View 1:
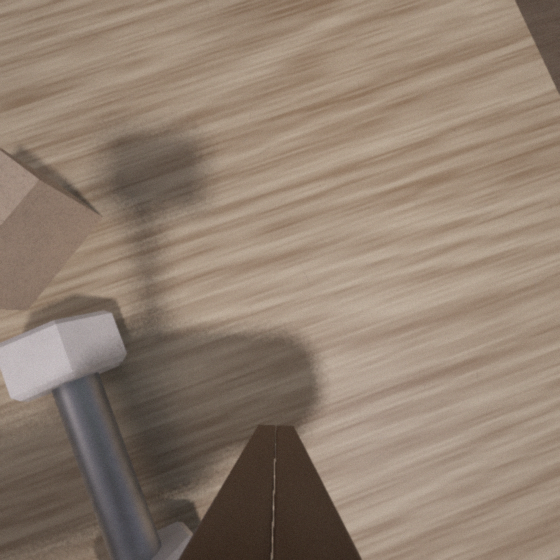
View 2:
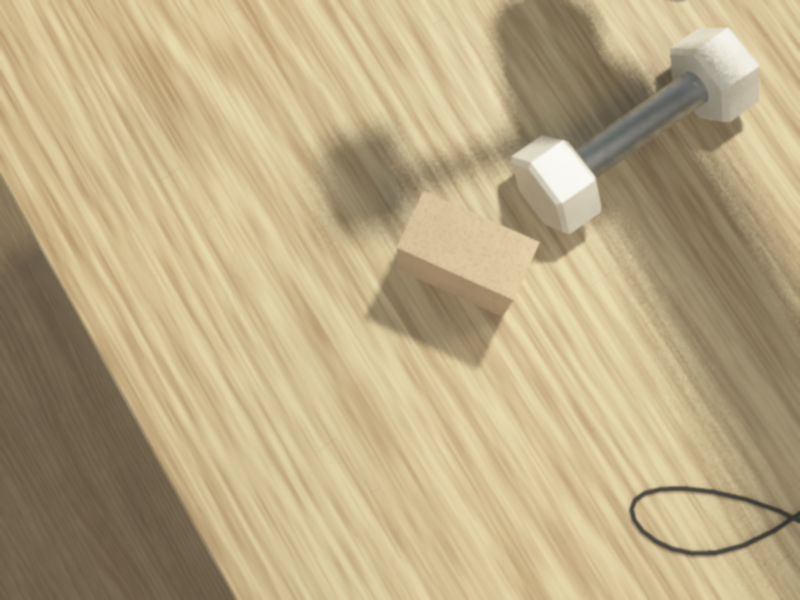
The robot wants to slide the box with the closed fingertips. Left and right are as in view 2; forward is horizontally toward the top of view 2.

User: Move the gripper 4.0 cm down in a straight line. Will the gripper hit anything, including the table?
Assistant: No.
